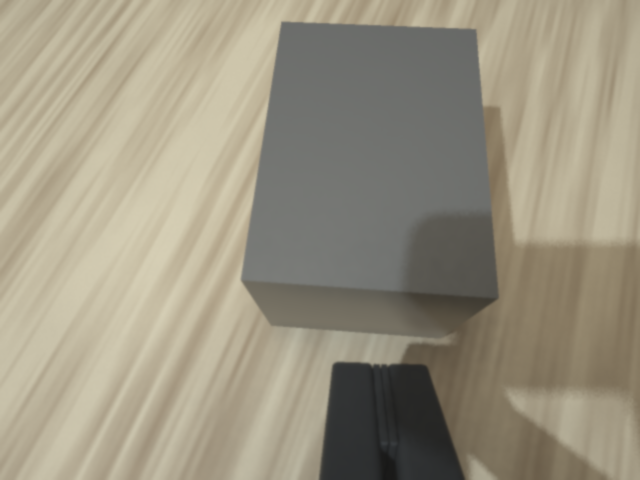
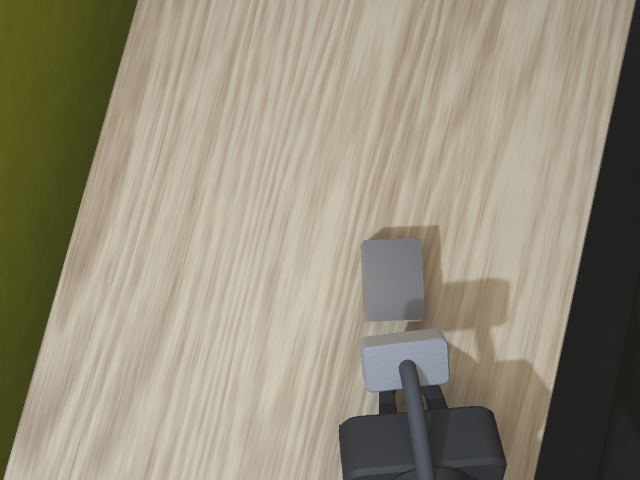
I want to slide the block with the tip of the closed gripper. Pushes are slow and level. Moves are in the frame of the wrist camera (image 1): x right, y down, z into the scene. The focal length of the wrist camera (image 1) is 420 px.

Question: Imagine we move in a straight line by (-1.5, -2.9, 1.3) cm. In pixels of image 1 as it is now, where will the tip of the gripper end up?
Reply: (308, 249)

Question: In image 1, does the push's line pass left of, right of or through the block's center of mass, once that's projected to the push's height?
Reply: Left of it

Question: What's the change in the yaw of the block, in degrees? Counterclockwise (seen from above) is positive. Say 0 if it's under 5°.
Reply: -11

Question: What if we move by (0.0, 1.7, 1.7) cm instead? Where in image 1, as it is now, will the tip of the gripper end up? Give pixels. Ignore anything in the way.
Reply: (368, 430)

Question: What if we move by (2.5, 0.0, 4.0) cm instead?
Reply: (440, 342)

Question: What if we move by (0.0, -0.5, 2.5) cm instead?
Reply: (365, 338)

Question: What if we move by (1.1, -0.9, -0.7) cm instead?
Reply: (441, 355)
